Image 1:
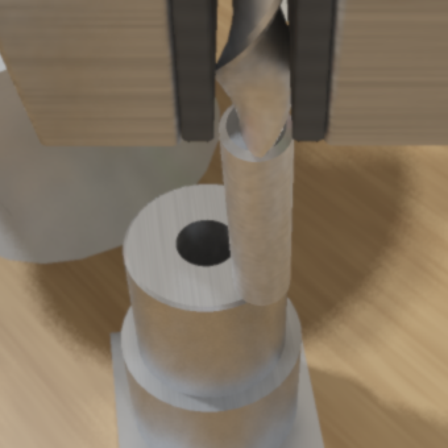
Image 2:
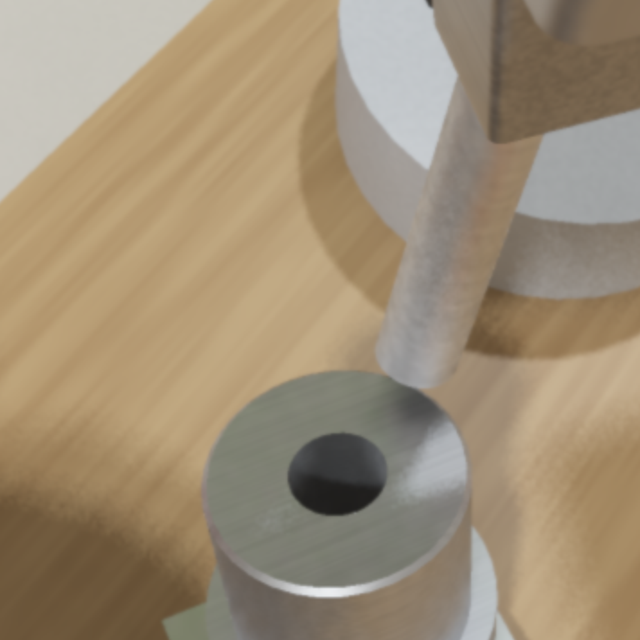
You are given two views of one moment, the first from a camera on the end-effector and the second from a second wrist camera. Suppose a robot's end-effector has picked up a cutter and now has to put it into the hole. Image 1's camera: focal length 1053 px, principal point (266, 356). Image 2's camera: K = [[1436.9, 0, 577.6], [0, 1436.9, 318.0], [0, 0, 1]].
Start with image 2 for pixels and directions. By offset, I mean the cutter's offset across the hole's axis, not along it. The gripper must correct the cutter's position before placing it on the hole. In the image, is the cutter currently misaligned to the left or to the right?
To the right

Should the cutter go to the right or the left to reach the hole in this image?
The left

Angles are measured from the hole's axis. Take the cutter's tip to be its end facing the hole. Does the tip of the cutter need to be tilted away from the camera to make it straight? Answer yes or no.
yes

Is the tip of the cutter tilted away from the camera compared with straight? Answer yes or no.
no

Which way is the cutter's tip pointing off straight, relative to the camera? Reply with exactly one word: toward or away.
toward

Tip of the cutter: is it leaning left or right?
Left.

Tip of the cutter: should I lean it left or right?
Right.

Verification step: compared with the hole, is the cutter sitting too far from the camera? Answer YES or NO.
YES
